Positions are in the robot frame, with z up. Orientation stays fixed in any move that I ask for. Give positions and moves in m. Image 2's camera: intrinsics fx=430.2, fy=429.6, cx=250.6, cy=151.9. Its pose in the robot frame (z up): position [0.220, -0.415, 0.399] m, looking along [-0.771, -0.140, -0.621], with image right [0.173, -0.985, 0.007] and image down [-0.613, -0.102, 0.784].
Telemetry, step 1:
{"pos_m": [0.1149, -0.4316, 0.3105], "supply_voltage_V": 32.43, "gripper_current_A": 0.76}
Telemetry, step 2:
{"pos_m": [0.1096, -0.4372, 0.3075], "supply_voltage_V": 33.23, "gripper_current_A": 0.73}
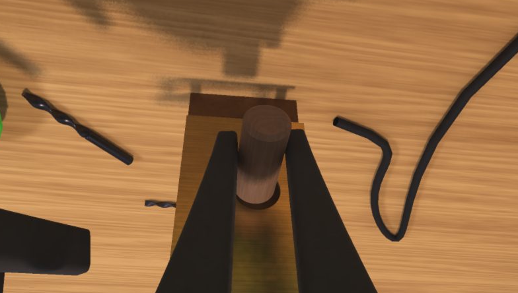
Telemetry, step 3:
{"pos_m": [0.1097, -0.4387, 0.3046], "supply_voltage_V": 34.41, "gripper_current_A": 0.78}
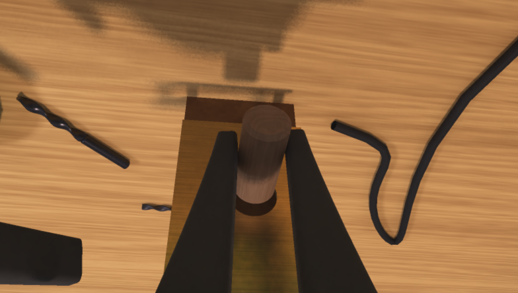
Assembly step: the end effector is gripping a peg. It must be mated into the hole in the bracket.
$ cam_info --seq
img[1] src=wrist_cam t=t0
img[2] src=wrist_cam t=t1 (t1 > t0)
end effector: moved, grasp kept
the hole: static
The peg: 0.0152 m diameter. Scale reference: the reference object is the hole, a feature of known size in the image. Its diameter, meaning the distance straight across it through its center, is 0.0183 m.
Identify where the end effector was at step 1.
[0.1149, -0.4316, 0.3105]
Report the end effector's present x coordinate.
0.1097 m
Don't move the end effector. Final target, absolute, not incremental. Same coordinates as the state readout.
[0.1097, -0.4387, 0.3046]
